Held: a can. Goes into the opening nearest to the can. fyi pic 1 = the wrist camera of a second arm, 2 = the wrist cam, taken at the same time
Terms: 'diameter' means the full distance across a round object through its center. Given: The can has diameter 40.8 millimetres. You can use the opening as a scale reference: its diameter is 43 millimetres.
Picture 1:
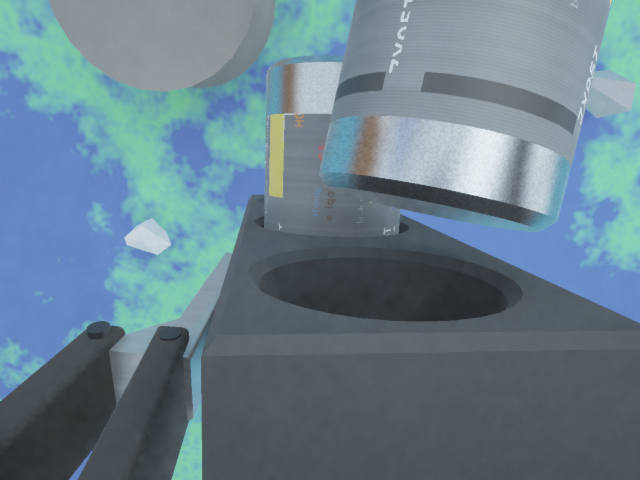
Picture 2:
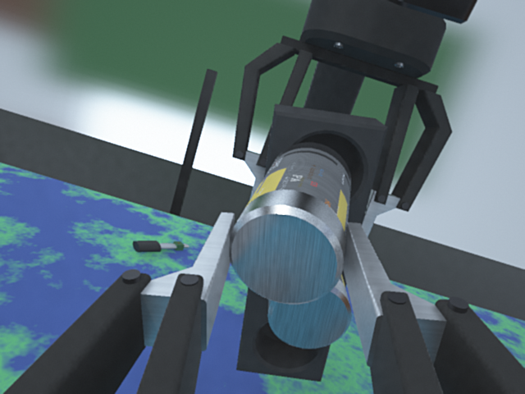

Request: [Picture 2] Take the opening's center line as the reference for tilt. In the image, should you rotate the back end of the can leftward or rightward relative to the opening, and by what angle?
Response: Rightward, 12.5°
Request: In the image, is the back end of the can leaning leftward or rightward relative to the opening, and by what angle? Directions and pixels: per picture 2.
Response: Leftward, 12.5°
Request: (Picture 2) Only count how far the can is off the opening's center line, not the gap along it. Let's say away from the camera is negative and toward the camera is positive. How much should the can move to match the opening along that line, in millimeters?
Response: -3 mm
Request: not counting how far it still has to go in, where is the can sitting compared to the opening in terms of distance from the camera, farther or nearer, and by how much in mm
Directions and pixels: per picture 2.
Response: nearer, 3 mm
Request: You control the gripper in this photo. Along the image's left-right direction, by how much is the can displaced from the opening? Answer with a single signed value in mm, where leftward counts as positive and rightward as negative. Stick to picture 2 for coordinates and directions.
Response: +8 mm
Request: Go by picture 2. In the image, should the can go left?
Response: No
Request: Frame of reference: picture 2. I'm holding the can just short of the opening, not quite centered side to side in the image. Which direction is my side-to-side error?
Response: Leftward.
